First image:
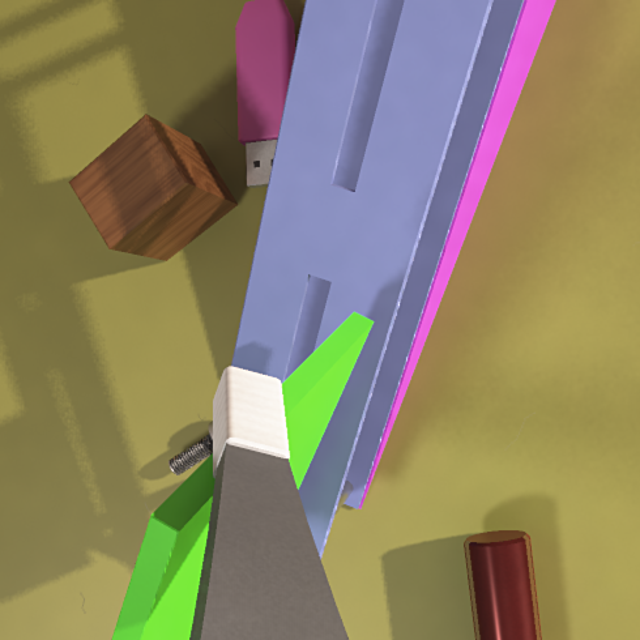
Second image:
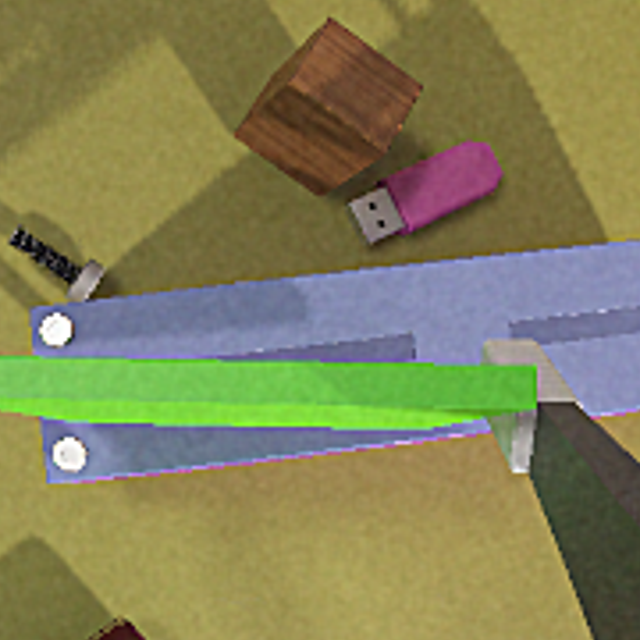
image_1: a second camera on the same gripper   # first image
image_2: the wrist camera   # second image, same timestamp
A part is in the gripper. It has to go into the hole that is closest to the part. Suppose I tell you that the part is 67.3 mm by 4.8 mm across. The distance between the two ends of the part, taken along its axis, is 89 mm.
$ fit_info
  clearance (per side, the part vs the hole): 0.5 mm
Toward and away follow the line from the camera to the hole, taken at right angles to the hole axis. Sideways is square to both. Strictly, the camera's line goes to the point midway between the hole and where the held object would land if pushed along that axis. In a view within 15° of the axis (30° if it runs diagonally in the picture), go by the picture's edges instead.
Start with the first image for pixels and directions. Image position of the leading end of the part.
(311, 437)

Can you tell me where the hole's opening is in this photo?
(287, 408)

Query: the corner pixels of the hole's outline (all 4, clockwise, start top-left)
(308, 274), (331, 281), (269, 522), (250, 514)

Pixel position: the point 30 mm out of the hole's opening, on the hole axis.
(237, 458)

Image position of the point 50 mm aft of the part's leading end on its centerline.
(219, 546)

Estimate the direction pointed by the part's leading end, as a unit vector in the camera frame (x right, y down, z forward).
[0.45, -0.49, 0.75]

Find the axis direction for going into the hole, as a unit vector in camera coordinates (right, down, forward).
[0.44, -0.45, 0.78]

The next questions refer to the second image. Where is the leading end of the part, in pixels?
(249, 413)

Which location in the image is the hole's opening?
(246, 366)

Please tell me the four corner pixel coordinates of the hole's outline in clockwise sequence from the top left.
(75, 371), (412, 332), (416, 360), (78, 400)

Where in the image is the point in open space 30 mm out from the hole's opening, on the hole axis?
(248, 351)

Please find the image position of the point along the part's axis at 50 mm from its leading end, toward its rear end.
(239, 400)

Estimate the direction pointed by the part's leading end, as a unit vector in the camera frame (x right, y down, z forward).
[0.03, 0.12, 0.99]

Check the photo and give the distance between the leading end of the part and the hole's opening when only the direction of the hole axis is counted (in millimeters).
8 mm

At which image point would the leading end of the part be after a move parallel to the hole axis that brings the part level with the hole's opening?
(248, 415)

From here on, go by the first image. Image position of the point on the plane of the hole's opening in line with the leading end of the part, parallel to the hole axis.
(322, 424)

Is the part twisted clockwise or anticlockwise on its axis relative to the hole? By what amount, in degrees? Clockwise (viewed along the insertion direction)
Clockwise, 8°

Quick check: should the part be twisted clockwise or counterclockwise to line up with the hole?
counterclockwise

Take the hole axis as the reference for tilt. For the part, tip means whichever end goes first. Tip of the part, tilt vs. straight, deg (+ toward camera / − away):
2°

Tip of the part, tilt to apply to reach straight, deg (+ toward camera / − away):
-2°
